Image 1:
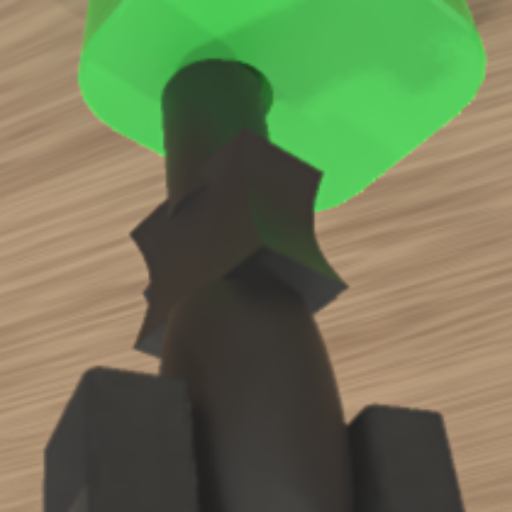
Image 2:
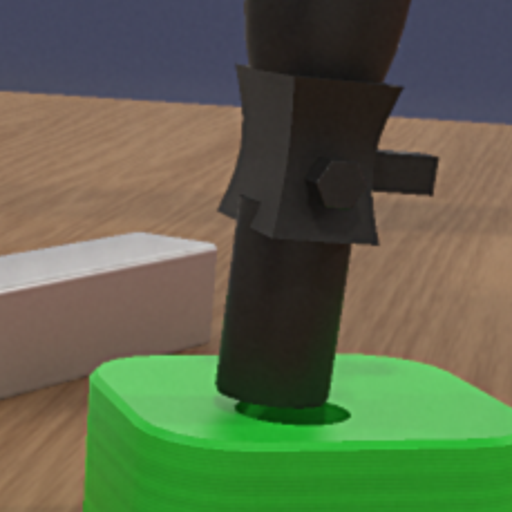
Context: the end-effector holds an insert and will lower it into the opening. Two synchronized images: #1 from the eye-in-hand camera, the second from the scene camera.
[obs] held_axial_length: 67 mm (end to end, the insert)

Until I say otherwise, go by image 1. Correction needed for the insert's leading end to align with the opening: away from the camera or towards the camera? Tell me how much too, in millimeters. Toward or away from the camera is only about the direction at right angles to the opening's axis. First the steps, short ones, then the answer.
Image 1: tip at x=211, y=95, opening at x=223, y=99
Image 2: tip at x=271, y=395, opening at x=292, y=410
Let g be the gap along the axis, d the offset away from image 1's camera, and s the offset to the right in image 1
s ≈ -1.7 mm
In image 1 it looks -0.6 mm out along the axis: 0.64 g + 0.77 d + 0.01 s = -0.6
In image 2 it looks 1.6 mm out along the axis: 0.97 g - 0.12 d + 0.21 s = 1.6
Solving: g = 1.7 mm, d = -2.2 mm
Answer: away, 2.2 mm
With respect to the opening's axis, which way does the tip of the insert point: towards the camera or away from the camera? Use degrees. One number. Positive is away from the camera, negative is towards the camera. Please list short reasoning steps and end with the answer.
Tip at x=211, y=95
50 mm back along its center line: x=249, y=414
If it were straight, that would be at x=222, y=409
The difference has a component of 6.6 px away from the camera
At about 4.9 px/mm, that's 6.6 / 4.9 = 1.3 mm
Its back end leans asin(1.3 / 50) = 1° that way, so its tip points towards the camera
Answer: -1
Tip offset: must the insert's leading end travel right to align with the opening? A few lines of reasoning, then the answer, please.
Tip at x=211, y=95, opening at x=223, y=99
Gap along the axis ≈ 1.8 mm
Pushed straight in, it lands at x=210, y=87
Its miss has a component of 11.8 px left
Scale that way ≈ 7.1 px/mm
Offset = 11.8 / 7.1 = 1.7 mm
Answer: yes
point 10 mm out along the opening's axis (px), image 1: x=225, y=146
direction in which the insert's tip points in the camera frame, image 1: [-0.10, -0.79, 0.61]
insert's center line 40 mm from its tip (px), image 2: x=318, y=55
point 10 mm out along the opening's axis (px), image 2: x=299, y=330
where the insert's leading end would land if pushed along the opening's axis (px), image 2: x=269, y=409
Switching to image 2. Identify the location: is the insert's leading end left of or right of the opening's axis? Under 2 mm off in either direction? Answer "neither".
left
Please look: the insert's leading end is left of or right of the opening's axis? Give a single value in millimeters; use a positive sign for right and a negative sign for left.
-2.7
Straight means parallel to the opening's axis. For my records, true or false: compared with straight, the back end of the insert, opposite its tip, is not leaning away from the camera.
False
